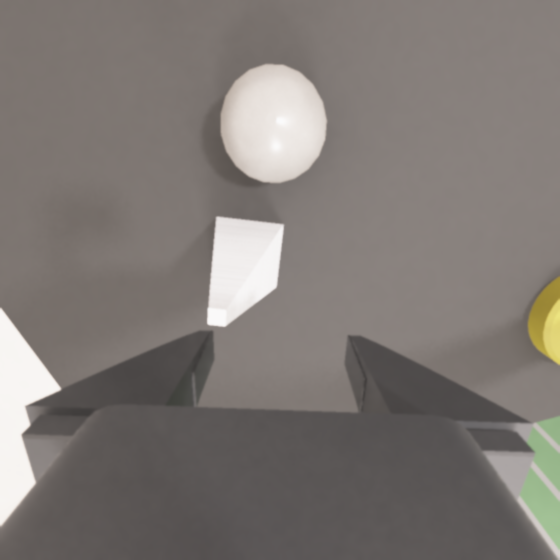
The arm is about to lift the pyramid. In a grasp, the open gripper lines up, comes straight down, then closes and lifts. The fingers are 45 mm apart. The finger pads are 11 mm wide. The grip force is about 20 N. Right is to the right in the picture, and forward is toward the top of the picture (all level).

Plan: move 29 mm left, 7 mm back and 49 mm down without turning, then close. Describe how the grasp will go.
It's held firmly, and lifts cleanly.

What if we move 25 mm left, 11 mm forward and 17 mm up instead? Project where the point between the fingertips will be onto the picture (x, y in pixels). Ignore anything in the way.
(189, 342)

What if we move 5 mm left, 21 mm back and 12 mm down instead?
(267, 376)
